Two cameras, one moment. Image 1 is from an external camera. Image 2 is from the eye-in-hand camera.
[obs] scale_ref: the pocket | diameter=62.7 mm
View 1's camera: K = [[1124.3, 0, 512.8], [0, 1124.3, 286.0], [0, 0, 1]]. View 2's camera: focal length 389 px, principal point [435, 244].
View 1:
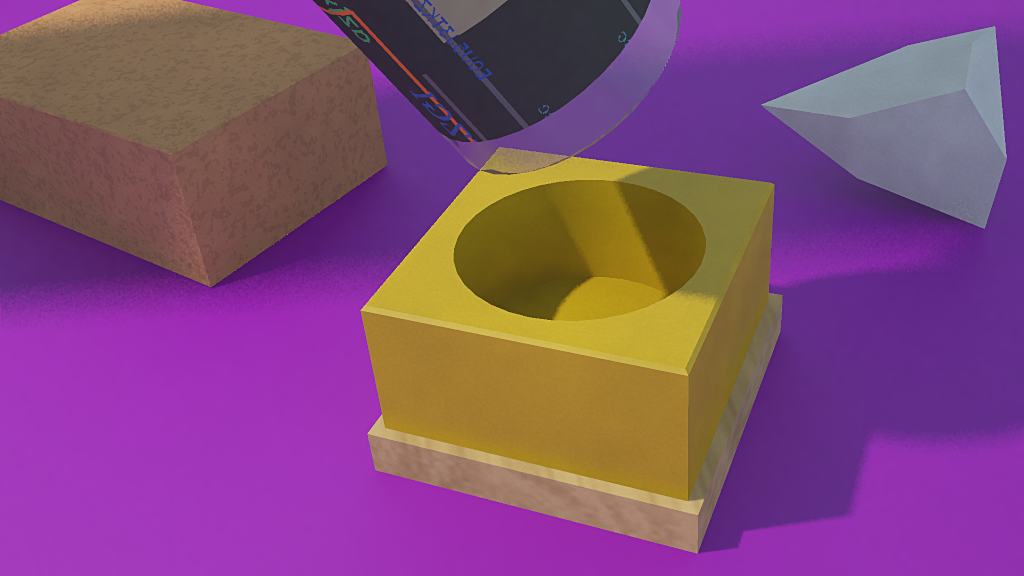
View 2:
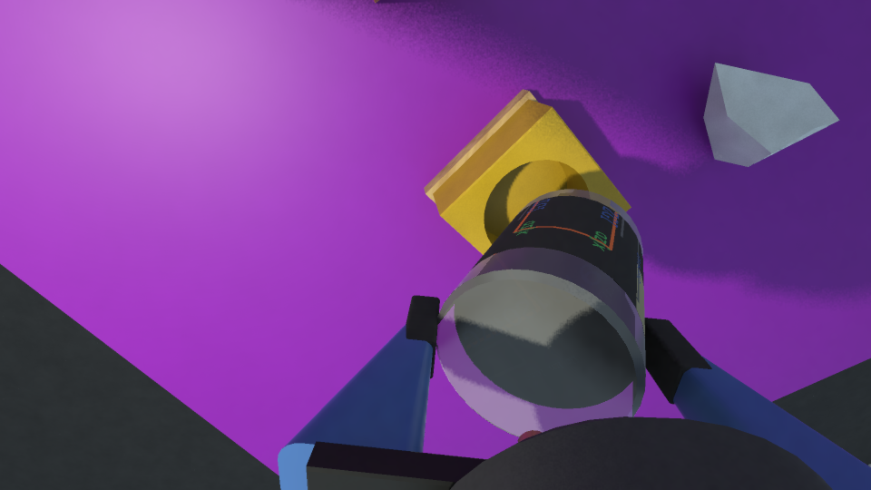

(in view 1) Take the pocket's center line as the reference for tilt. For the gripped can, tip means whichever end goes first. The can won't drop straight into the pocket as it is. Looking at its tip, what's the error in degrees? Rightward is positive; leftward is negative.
+29.7°
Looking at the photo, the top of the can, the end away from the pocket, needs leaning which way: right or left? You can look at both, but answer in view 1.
right
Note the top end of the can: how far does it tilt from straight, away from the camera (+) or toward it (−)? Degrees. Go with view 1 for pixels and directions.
-11.8°
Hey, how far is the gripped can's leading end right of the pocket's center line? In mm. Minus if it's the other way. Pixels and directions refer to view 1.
0.1
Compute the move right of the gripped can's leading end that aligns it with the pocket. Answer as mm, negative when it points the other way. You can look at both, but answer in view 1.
-0.1
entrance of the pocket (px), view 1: [578, 244]
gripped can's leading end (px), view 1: [567, 75]
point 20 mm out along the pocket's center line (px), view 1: [574, 174]
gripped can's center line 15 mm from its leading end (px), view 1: [530, 28]
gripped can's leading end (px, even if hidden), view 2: [570, 250]
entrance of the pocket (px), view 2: [537, 214]
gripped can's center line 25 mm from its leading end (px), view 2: [562, 272]
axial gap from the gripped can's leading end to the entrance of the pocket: 45.9 mm
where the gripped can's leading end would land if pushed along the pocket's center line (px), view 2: [537, 214]
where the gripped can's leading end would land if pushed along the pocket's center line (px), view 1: [578, 244]
